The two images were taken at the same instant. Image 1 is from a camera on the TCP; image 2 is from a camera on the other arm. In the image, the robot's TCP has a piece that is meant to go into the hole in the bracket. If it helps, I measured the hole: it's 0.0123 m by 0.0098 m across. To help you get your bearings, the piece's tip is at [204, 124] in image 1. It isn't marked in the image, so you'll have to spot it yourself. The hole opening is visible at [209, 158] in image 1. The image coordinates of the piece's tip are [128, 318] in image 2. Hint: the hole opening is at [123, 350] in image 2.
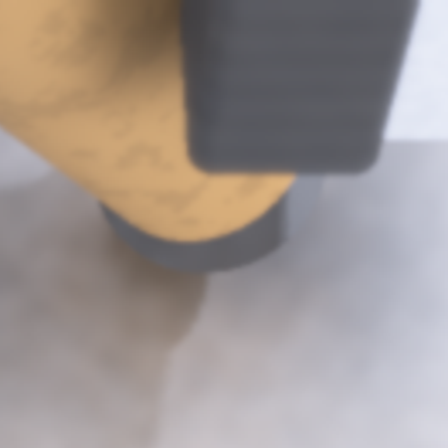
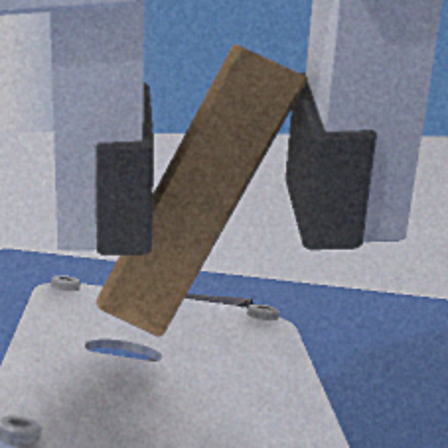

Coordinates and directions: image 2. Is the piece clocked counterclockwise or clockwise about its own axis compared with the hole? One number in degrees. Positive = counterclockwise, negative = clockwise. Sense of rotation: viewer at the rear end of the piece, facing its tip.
2
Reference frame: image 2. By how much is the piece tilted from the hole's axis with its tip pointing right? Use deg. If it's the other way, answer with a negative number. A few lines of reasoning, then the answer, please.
Tip at [128, 318]
30 mm back along its center line: [224, 145]
If it were straight, that would be at [163, 127]
The difference has a component of 63.9 px right
At about 6.89 px/mm, that's 63.9 / 6.89 = 9.3 mm
Its rear end leans asin(9.3 / 30) = 18° that way, so its tip points left
Answer: -18
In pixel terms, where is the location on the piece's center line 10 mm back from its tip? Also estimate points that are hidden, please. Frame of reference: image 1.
[127, 55]
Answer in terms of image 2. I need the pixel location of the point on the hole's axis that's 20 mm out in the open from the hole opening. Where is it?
[145, 227]
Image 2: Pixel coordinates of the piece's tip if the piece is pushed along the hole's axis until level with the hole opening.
[123, 350]
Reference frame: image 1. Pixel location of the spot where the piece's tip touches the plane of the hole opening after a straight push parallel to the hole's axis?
[210, 161]
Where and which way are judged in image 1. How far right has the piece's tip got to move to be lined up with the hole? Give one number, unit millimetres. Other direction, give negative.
0.0
